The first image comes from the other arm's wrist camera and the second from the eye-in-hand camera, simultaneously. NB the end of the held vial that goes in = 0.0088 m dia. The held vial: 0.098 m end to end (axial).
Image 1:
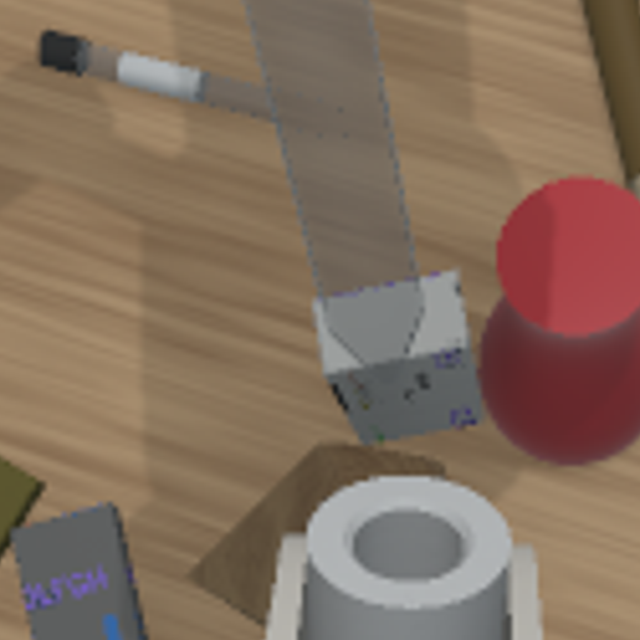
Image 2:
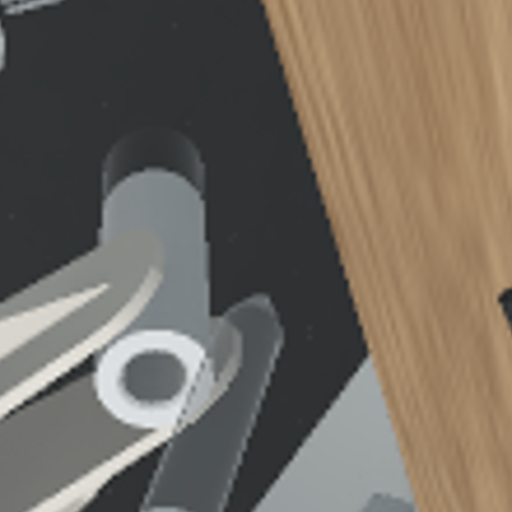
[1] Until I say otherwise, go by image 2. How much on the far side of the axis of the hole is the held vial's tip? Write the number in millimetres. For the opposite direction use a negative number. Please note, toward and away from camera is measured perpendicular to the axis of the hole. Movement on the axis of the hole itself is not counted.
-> -13
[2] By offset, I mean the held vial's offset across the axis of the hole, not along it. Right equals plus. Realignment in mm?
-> -15 mm
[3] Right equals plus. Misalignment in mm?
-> 15 mm
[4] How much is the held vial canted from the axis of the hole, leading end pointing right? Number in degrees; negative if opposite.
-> 15
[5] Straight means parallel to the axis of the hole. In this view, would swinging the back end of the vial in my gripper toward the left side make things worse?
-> Yes
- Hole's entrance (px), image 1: x=408, y=538
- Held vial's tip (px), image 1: x=388, y=376
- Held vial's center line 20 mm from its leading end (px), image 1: x=350, y=201
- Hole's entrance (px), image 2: x=154, y=380
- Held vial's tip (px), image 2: x=261, y=301
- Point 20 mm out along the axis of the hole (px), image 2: x=155, y=469
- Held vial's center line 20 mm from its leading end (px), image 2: x=228, y=388
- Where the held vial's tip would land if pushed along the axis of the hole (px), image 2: x=260, y=291
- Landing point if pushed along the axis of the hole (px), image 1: x=387, y=399
